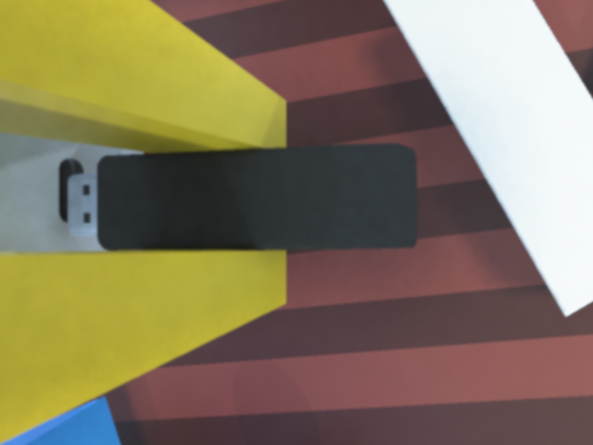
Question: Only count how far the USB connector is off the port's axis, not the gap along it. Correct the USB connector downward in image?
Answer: No
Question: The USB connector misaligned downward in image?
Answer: Yes
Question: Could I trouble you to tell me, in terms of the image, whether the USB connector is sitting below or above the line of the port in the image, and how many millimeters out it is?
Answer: Below, 1.9 mm
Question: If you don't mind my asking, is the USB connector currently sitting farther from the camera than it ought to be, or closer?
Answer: closer
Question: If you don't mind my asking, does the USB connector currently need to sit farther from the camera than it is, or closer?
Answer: farther
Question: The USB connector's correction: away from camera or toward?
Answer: Away from the camera.
